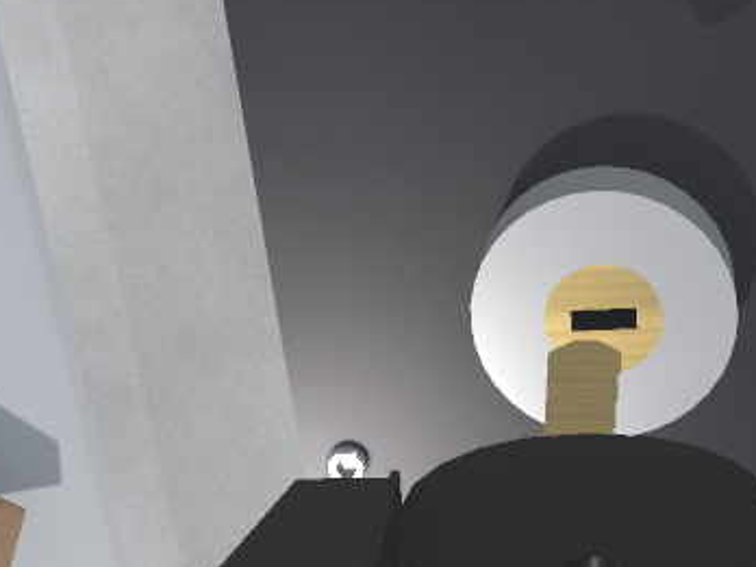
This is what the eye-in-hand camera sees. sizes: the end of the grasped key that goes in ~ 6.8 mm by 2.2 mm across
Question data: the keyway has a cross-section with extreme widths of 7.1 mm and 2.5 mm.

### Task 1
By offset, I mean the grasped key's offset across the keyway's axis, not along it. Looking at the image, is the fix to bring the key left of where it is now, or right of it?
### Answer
The fix is to bring it right.

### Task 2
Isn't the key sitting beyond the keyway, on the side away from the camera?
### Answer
No

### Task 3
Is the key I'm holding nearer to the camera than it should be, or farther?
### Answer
It's nearer than it should be.

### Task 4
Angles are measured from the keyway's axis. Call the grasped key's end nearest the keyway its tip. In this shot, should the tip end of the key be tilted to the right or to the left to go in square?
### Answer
It should be tilted to the right.

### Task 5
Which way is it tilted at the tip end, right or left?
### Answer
left

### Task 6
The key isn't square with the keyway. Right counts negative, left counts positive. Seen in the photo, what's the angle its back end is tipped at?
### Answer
-2.4°

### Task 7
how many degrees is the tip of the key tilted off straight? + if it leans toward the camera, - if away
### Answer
-2.9°

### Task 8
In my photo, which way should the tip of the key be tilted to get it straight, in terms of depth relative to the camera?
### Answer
Toward the camera
